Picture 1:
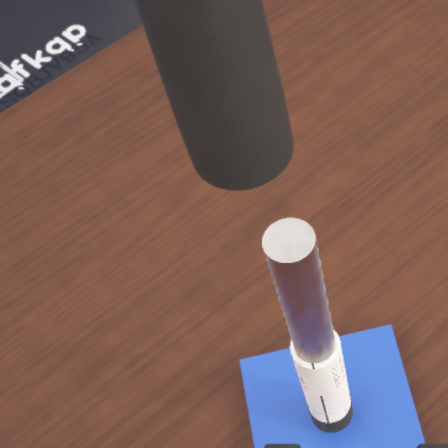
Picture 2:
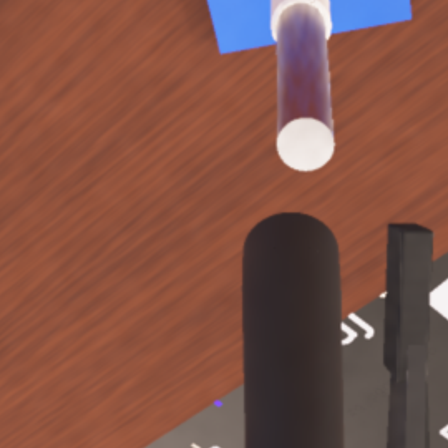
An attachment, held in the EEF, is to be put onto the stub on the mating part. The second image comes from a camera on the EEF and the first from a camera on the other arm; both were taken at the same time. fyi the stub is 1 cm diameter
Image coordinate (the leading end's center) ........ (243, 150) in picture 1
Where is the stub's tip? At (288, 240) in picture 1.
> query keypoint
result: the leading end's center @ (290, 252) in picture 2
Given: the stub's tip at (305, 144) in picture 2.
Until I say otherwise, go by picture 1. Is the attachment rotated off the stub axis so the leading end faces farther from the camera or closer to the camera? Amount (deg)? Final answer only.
0°
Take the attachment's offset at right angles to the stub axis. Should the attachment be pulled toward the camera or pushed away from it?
pushed
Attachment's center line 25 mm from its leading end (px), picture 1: (202, 10)
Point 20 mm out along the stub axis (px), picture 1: (271, 170)
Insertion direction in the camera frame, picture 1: [0.06, 0.46, 0.89]
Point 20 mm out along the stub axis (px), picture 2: (308, 210)
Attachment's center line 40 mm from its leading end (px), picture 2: (294, 428)
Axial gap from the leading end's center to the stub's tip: 28.1 mm
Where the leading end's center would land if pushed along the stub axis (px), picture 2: (289, 157)
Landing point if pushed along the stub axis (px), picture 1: (272, 252)
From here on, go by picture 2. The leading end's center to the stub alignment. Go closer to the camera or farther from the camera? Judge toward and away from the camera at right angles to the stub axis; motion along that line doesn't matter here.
Closer
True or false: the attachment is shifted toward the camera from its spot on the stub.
False
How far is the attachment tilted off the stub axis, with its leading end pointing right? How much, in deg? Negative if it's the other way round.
0
